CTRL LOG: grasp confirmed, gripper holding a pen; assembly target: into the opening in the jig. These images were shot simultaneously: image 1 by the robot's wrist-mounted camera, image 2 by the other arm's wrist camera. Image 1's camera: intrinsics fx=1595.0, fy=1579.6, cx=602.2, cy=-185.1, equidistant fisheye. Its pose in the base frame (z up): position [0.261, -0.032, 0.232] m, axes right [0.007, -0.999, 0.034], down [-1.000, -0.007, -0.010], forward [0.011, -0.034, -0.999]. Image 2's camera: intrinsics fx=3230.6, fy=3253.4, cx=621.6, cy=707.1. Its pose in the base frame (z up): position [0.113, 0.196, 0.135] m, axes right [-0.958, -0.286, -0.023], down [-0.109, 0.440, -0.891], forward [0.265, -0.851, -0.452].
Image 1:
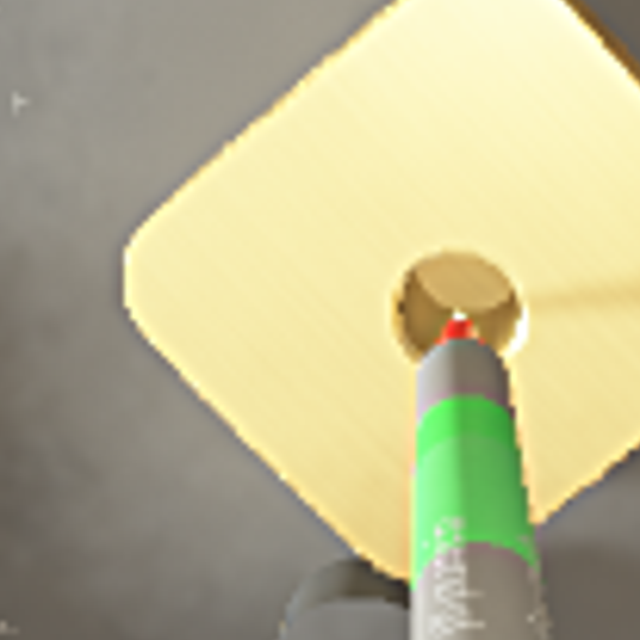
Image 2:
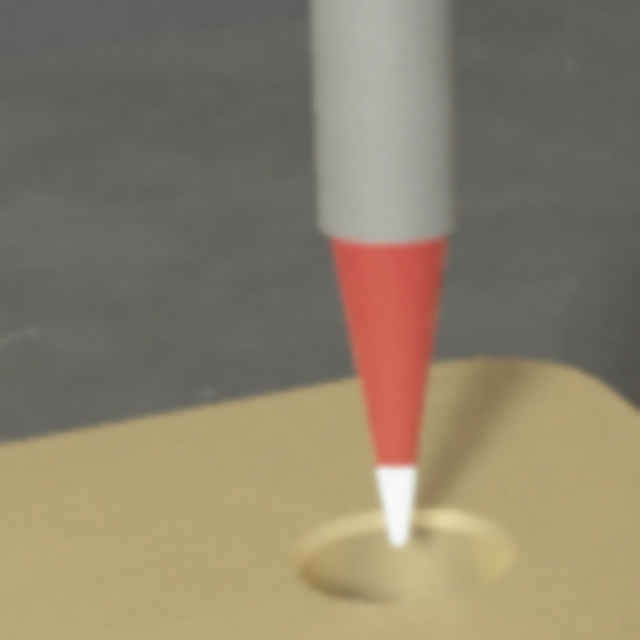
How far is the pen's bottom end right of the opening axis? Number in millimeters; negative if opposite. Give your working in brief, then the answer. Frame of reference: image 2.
Leading end at [399, 540], opening at [402, 555]
Gap along the axis ≈ 1.3 mm
Pushed straight in, it lands at [400, 555]
Its miss has a component of 2.1 px left
Scale that way ≈ 12.69 px/mm
Offset = 2.1 / 12.69 = 0.2 mm
Final answer: -0.2
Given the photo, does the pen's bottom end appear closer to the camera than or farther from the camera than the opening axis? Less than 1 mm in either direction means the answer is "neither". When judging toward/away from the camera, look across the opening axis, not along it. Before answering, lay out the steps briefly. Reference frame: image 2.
Image 2: leading end at [399, 540], opening at [402, 555]
Image 1: leading end at [458, 315], opening at [459, 314]
Let g be the gap along the axis, d the offset away from image 2's camera, and s the offset to the right in image 2
s ≈ -0.2 mm
In image 2 it looks 1.2 mm out along the axis: 0.91 g + 0.41 d = 1.2
In image 1 it looks -0.1 mm across the axis (right is positive): 0.85 d + 0.52 s = -0.1
Solving: g = 1.3 mm, d = 0.0 mm
Final answer: neither
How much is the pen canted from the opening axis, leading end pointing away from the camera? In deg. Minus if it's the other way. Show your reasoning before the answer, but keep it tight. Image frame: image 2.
If it were straight, the pen would be seen about 66° from end-on
It's seen about 70° from end-on
Its rear end leans 70 - 66 = 4° farther from the camera, so its leading end points closer to the camera
Final answer: -4
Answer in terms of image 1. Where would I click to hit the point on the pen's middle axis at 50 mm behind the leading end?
[468, 462]
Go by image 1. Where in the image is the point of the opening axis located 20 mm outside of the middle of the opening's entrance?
[450, 363]
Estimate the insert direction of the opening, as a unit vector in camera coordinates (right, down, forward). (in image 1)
[-0.03, 0.01, 1.00]
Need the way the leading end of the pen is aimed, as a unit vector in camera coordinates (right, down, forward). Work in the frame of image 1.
[-0.11, 0.01, 0.99]
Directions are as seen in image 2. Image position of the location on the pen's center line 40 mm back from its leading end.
[383, 27]
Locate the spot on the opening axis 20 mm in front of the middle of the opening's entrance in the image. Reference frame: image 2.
[388, 313]
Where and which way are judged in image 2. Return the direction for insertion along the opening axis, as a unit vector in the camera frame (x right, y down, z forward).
[0.02, 0.89, 0.45]
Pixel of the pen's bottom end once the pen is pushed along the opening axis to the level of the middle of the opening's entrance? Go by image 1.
[459, 312]
